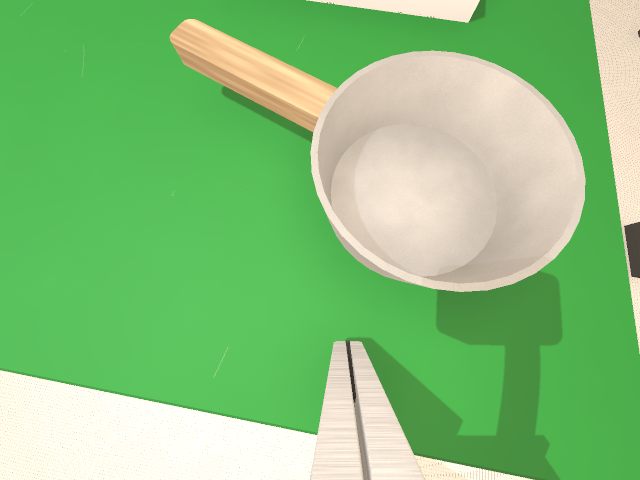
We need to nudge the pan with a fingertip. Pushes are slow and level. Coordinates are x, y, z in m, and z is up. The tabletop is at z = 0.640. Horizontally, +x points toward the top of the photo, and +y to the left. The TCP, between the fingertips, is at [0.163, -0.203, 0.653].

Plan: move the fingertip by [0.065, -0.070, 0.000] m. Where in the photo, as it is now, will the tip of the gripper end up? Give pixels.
[461, 227]

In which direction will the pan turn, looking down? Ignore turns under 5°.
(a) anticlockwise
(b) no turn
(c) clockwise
a

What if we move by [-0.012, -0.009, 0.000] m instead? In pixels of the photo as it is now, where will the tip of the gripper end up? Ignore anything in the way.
[364, 368]

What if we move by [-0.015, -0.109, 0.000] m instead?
[559, 374]
